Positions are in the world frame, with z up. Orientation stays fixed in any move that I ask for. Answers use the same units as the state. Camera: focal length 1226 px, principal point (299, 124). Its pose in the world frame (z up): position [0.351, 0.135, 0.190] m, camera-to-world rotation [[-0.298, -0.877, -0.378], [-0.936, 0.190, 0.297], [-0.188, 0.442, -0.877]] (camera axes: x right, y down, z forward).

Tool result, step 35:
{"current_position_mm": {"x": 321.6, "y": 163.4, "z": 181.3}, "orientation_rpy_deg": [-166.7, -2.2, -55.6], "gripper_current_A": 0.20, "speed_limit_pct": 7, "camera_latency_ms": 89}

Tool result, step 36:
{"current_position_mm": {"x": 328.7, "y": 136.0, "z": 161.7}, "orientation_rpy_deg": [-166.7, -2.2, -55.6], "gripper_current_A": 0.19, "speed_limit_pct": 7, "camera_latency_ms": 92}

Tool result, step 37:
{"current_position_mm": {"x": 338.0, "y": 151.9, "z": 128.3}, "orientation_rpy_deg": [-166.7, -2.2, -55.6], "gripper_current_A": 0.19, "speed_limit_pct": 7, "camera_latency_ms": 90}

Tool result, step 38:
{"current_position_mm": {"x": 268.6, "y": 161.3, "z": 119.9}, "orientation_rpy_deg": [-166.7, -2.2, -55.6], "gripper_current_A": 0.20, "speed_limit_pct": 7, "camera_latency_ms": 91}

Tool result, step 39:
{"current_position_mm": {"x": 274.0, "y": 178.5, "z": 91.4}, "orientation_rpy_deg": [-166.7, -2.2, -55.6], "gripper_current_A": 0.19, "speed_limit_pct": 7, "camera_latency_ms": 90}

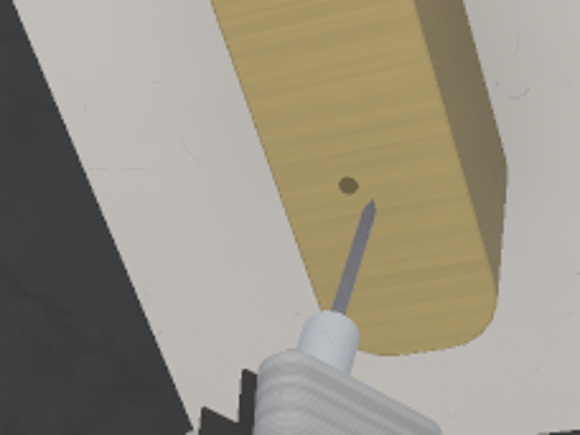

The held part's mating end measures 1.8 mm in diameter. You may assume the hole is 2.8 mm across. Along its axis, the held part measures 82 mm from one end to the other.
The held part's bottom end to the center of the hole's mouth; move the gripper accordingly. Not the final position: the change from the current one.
{"x": 2.0, "y": 3.2, "z": -1.6}
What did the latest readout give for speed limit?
7%
